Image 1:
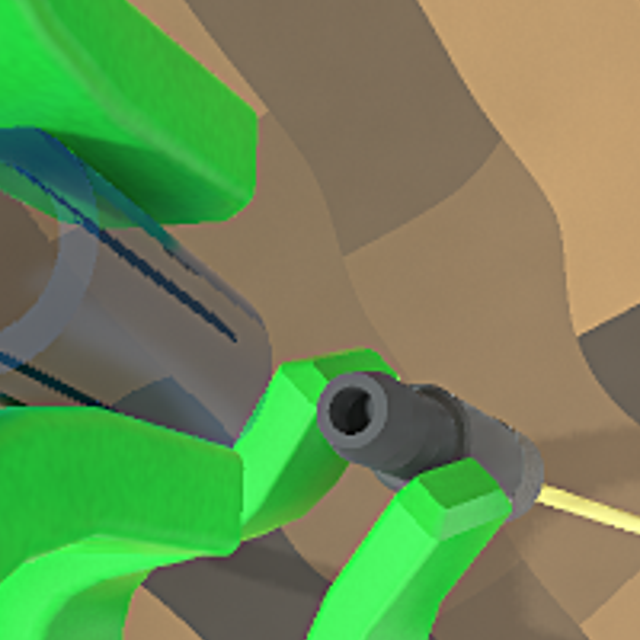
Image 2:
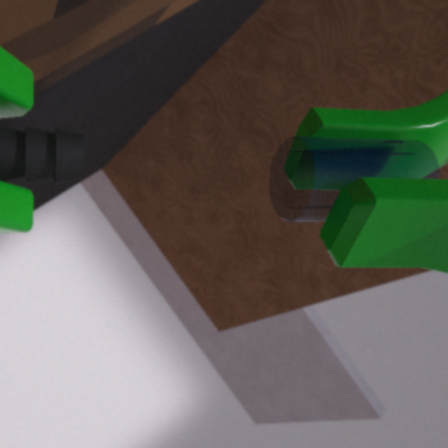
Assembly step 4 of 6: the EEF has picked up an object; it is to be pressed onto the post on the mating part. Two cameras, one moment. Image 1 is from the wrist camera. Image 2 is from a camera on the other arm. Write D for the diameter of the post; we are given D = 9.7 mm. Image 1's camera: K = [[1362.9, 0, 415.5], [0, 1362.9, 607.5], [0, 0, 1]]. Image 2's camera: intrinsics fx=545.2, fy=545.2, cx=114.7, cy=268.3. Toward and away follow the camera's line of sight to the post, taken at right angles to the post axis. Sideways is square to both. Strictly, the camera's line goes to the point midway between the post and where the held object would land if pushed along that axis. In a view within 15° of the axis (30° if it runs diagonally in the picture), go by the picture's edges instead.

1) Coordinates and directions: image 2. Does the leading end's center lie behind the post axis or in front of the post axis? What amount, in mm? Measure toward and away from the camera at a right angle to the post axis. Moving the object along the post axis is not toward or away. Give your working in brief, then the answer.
Image 2: leading end at (289, 179), post at (82, 156)
Image 1: leading end at (178, 374), post at (351, 410)
Let g be the gap along the axis, d the offset away from image 2's camera, and s the offset downward in image 2
s ≈ 3.0 mm
In image 2 it looks 37.0 mm out along the axis: 1.0 g - 0.08 d = 37.0
In image 1 it looks 2.8 mm across the axis (down is positive): -0.98 d + 0.2 s = 2.8
Solving: g = 36.8 mm, d = -2.2 mm
Answer: 2.2 mm in front
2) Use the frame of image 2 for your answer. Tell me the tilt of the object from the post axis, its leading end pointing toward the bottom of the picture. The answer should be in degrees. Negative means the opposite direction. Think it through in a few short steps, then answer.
Leading end at (289, 179)
10 mm back along its center line: (338, 180)
If it were straight, that would be at (341, 181)
The difference has a component of 0.9 px toward the top of the picture
At about 5.58 px/mm, that's 0.9 / 5.58 = 0.2 mm
Its tail end leans asin(0.2 / 10) = 1° that way, so its leading end points toward the bottom of the picture
Answer: 1
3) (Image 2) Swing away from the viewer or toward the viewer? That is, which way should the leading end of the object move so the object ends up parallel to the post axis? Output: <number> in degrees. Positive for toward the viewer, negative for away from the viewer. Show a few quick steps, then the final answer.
Leading end at (289, 179)
10 mm back along its center line: (338, 180)
If it were straight, that would be at (341, 181)
The difference has a component of 2.9 px away from the viewer
At about 2.97 px/mm, that's 2.9 / 2.97 = 1.0 mm
Its tail end leans asin(1.0 / 10) = 6° that way, so its leading end points toward the viewer
Answer: -6
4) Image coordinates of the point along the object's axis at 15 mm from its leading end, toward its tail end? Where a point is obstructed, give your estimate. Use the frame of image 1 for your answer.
(72, 308)
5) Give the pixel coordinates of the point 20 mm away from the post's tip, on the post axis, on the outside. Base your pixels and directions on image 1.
(264, 371)
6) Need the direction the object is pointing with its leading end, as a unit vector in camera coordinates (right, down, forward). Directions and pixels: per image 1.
[0.28, 0.12, 0.95]
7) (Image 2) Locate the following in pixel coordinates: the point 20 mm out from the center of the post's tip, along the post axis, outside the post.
(194, 160)
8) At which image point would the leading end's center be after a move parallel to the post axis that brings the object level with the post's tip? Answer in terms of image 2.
(83, 174)
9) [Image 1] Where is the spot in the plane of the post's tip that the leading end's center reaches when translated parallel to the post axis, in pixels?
(361, 445)
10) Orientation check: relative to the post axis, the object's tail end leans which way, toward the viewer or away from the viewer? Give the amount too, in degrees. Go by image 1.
0 deg
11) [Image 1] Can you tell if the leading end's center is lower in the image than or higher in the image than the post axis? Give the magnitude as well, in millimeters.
2.8 mm lower
